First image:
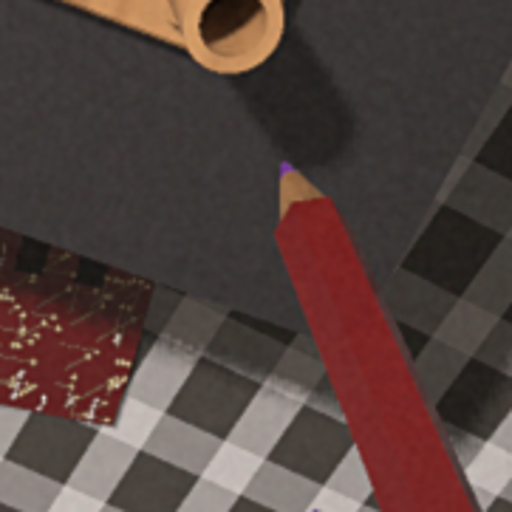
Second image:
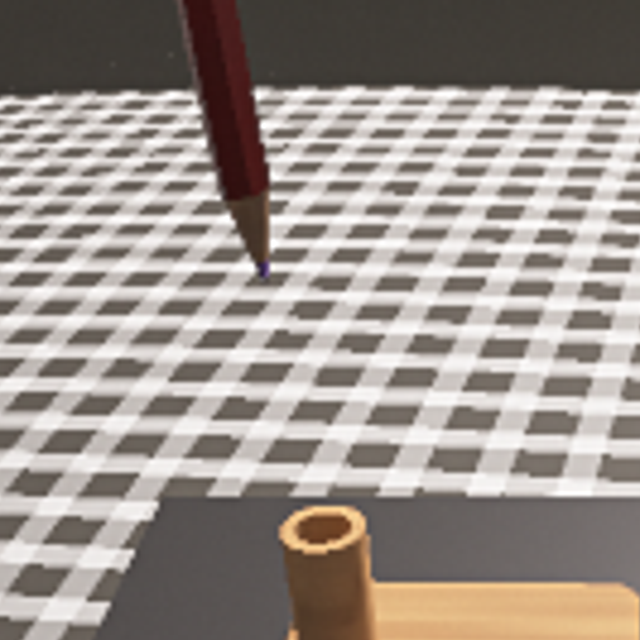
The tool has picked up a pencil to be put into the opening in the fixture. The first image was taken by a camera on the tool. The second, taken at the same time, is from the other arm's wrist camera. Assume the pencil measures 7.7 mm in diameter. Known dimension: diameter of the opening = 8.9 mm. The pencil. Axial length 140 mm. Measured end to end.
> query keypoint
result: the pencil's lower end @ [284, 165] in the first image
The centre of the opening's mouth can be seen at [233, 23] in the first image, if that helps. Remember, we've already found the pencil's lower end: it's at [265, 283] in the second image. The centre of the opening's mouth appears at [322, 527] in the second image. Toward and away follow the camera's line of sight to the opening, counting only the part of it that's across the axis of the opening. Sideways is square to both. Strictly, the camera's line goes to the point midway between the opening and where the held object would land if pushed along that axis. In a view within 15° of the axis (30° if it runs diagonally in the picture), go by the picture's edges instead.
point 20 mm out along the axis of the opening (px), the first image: [257, 71]
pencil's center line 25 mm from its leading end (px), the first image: [333, 280]
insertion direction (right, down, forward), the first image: [-0.01, -0.51, 0.86]
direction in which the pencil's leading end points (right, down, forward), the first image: [-0.04, -0.59, 0.80]
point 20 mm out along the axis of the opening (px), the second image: [308, 410]
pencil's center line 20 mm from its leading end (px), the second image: [236, 150]
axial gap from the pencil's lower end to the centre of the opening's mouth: 40.6 mm
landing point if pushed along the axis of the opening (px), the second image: [296, 533]
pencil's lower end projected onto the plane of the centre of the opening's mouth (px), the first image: [230, 54]
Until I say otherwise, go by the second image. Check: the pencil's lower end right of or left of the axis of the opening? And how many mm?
3.9 mm left
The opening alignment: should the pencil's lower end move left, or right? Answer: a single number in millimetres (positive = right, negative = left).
3.9
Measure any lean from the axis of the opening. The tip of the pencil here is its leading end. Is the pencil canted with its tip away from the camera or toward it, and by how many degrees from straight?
Tip away from the camera, 2°
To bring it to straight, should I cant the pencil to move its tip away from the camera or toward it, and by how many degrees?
Tip toward the camera, 2°
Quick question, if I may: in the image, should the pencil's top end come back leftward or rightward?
It should come back 5° rightward.
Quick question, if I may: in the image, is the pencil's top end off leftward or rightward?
It is off 5° leftward.
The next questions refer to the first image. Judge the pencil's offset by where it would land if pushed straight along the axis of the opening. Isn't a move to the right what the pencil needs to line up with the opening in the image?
Yes
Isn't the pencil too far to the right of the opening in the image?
No
